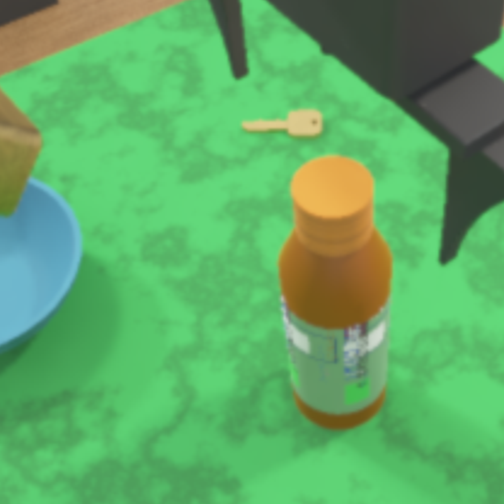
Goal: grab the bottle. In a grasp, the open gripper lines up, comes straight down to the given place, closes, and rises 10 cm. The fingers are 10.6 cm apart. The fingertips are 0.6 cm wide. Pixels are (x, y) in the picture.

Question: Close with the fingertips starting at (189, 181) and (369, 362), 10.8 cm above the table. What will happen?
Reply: The fingers miss it, and close on air.
